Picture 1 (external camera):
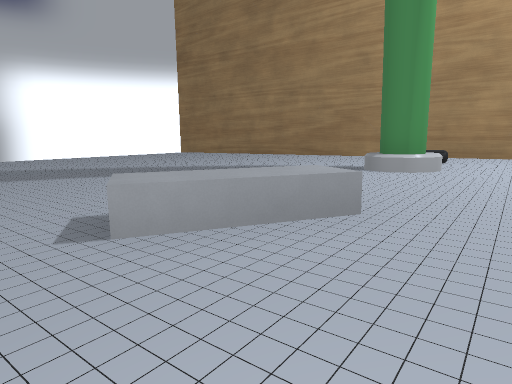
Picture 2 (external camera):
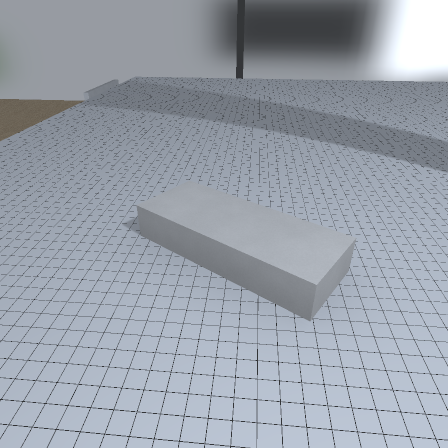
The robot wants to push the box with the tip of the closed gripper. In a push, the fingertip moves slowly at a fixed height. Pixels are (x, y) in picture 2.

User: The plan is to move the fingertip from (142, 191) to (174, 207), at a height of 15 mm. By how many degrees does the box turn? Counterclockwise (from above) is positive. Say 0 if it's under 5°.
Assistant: 0
